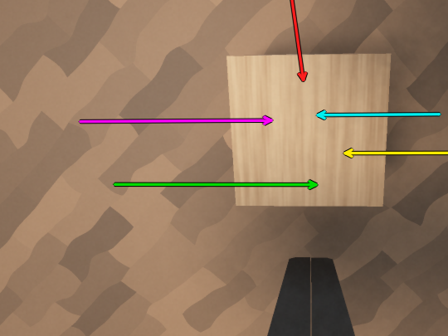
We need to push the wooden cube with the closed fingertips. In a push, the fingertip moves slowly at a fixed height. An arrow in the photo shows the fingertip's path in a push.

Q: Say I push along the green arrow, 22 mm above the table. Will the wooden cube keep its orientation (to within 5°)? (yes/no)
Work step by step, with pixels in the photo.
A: The push goes from [114, 184] to [316, 184].
In the photo, it goes mostly right.
The center of mass is at [308, 119]. Projected to the push's height, it's at [308, 125].
The push's line passes below the center of mass.
Pushing right, below the center of mass, turns it counterclockwise.
Answer: no
